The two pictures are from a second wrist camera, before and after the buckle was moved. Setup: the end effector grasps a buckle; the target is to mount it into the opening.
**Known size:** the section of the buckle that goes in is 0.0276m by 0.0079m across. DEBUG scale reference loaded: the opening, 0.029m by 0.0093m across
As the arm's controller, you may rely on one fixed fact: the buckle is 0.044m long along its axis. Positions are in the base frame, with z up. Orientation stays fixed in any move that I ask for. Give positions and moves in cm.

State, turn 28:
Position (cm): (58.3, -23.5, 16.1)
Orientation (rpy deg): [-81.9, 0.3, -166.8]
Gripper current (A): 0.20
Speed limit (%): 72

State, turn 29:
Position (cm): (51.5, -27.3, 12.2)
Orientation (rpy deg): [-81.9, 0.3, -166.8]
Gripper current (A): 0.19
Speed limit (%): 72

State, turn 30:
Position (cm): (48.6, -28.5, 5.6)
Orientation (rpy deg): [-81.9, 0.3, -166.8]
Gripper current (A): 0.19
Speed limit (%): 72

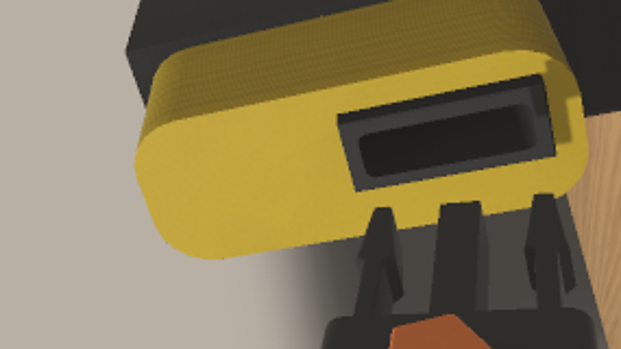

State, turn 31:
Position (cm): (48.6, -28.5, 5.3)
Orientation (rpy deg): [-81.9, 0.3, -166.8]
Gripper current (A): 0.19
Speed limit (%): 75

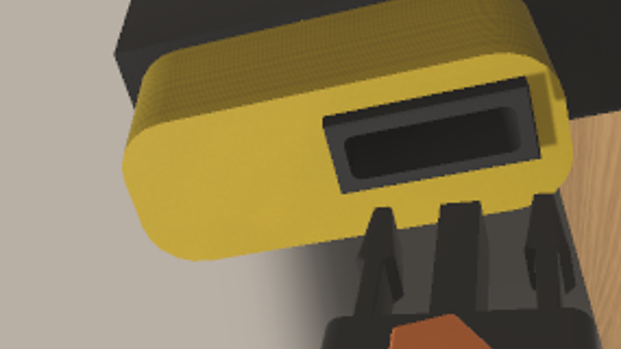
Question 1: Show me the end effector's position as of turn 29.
(51.5, -27.3, 12.2)
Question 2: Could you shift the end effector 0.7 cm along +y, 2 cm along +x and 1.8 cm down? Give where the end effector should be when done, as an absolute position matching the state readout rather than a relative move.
(50.6, -27.8, 3.5)
